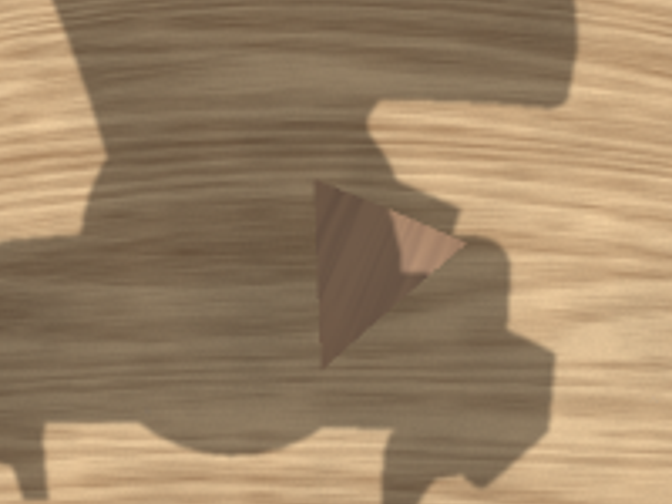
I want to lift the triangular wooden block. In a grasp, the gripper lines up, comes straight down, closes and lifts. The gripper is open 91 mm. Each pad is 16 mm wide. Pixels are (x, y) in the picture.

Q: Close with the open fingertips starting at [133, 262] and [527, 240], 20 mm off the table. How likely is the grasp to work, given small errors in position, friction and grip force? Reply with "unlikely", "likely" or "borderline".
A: likely
